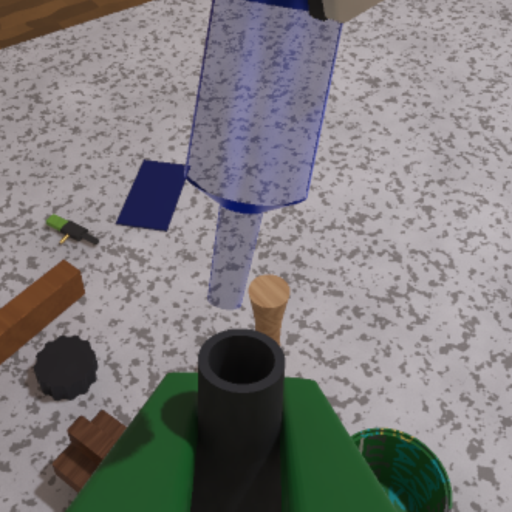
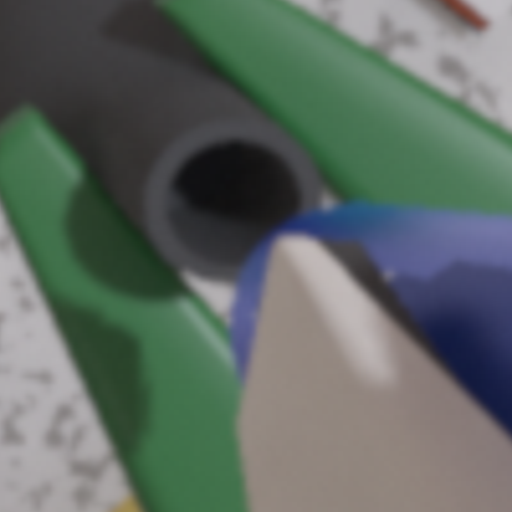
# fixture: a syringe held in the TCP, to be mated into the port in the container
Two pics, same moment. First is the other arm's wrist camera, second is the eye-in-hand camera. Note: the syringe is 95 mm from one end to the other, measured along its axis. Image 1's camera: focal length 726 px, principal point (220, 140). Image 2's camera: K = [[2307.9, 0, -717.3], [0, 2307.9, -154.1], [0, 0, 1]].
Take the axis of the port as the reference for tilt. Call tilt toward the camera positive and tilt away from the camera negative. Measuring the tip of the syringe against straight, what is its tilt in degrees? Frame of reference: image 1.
+14.4°
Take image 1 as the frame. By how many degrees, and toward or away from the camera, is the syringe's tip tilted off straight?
14.4 degrees, toward the camera.
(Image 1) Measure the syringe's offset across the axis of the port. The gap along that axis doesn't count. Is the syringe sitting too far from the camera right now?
No
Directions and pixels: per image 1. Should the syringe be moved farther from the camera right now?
Yes
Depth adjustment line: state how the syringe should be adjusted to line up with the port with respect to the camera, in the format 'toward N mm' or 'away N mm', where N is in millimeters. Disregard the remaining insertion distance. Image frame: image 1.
away 2.7 mm
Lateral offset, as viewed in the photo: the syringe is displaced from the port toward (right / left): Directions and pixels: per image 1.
Left
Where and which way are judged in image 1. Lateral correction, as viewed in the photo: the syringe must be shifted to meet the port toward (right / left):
Right
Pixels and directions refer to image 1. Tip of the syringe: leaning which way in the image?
Left
